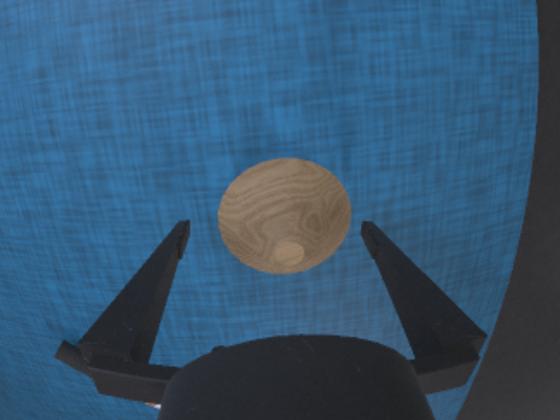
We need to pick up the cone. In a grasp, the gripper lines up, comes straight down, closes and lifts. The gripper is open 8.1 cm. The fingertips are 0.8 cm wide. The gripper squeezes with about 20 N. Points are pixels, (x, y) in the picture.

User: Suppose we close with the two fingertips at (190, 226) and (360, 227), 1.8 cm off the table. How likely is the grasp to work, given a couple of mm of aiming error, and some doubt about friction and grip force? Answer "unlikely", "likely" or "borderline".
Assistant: unlikely
